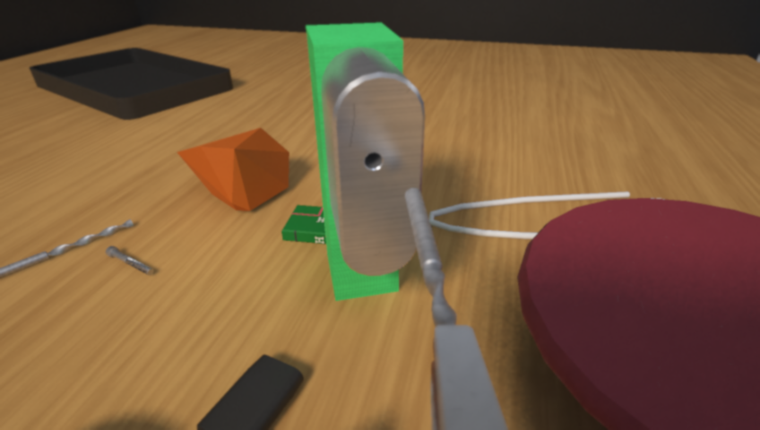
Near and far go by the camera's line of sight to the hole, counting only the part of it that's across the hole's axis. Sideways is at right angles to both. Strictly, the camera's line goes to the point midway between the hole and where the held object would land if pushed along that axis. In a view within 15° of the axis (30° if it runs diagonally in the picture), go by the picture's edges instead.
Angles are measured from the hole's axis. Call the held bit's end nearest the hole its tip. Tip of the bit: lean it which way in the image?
Left

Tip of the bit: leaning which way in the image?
Right

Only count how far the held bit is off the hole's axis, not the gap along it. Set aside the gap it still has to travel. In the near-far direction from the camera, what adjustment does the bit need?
Move it nearer the camera.

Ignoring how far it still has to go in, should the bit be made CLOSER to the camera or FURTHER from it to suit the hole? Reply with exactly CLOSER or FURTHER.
CLOSER

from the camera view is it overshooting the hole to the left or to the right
to the right

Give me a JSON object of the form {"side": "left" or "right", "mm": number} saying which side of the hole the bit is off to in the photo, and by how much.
{"side": "right", "mm": 4.9}

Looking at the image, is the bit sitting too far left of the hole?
No
